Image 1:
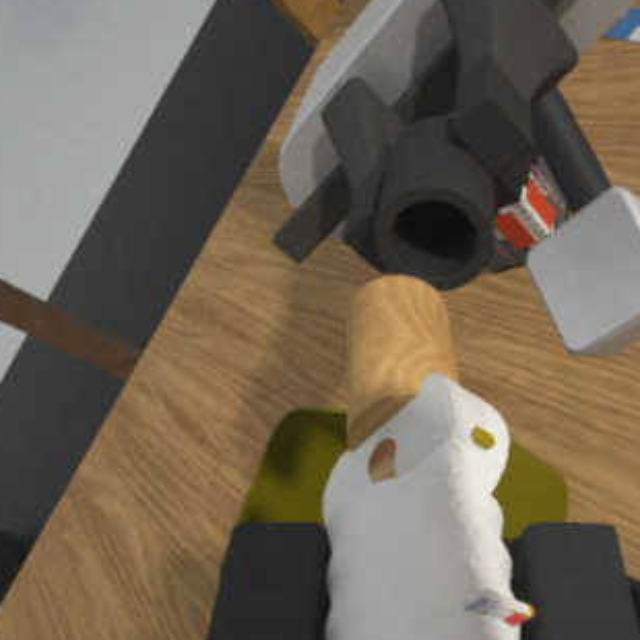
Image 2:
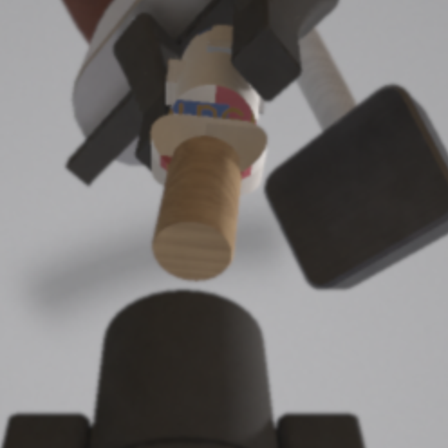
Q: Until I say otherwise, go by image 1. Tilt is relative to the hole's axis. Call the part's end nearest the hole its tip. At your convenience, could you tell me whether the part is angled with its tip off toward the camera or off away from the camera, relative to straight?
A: Away

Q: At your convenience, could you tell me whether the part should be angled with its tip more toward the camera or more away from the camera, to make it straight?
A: Toward

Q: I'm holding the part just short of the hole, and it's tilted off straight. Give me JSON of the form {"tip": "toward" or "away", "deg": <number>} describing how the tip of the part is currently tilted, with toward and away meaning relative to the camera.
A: {"tip": "away", "deg": 2}

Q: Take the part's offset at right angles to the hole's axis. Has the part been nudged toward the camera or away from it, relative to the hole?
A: Toward it

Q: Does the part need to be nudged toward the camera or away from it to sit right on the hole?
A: Away from it

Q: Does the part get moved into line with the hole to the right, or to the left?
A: right

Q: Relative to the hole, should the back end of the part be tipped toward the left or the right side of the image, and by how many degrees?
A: Toward the left side, 9 degrees

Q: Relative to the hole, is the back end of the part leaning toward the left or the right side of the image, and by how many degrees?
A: Toward the right side, 9 degrees

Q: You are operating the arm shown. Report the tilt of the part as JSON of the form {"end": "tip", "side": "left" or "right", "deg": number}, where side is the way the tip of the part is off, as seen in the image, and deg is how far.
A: {"end": "tip", "side": "left", "deg": 9}
